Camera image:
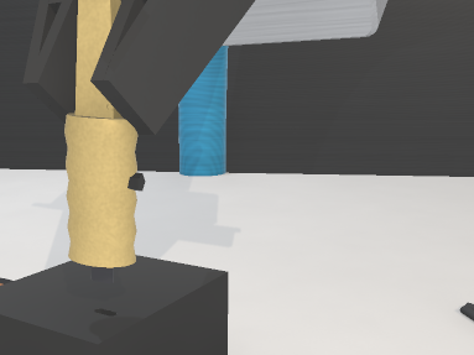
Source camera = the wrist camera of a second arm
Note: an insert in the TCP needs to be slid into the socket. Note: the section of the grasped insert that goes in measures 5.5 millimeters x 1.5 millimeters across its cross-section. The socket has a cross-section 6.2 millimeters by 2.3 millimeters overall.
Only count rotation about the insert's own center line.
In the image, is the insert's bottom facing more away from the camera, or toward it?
away

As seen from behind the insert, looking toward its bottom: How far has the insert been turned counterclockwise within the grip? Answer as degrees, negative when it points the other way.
+13
